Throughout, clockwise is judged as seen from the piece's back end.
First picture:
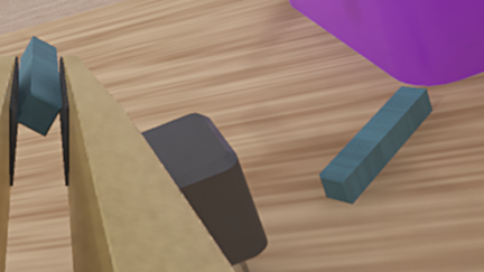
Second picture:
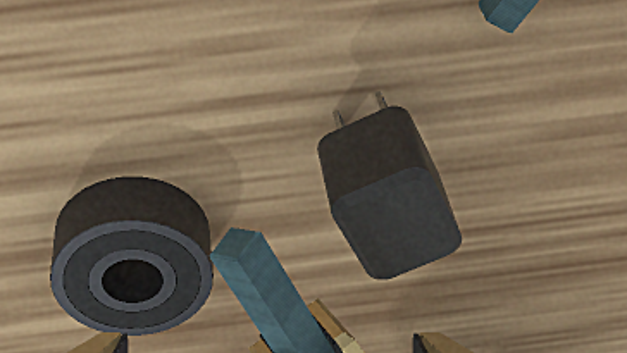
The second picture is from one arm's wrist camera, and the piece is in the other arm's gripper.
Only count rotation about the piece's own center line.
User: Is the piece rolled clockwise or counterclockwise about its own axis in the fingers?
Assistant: Clockwise
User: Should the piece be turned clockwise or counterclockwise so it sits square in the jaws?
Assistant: Counterclockwise
